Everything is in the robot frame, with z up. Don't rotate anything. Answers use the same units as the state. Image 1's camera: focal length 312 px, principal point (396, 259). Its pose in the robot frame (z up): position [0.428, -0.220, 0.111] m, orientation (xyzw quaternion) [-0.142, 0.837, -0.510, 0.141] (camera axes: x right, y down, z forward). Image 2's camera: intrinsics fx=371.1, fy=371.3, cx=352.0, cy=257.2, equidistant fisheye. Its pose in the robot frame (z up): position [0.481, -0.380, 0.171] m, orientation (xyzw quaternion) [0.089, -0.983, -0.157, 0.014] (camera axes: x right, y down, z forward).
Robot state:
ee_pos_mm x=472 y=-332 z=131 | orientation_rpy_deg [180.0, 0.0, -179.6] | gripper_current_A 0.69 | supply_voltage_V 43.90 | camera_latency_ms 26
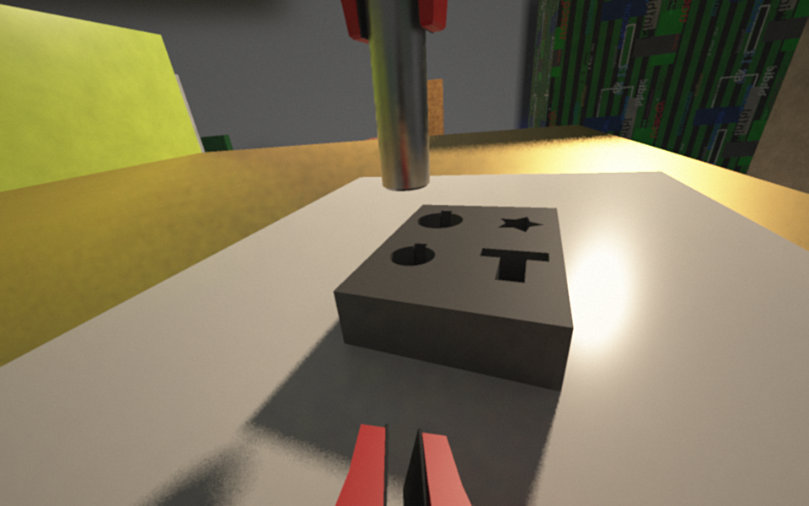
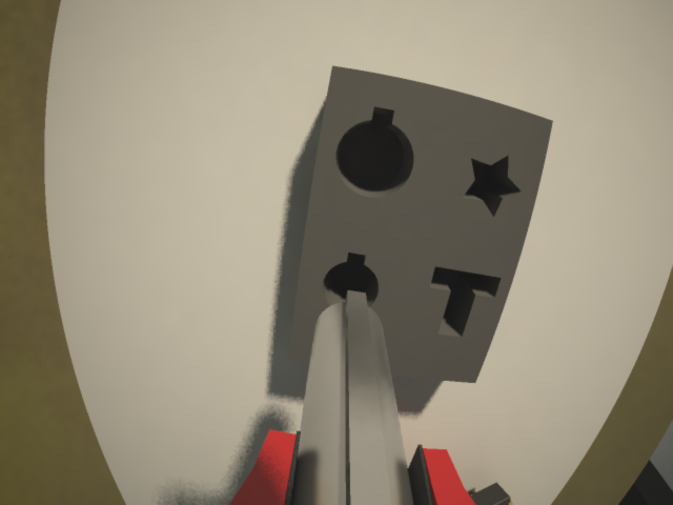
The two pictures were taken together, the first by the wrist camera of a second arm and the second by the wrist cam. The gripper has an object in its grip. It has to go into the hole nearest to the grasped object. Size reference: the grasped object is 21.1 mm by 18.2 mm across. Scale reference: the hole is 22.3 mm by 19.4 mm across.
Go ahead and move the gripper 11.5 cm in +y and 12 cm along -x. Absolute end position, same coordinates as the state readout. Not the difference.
x=352 y=-217 z=131

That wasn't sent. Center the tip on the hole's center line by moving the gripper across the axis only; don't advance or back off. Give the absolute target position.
x=472 y=-332 z=131

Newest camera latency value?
26 ms
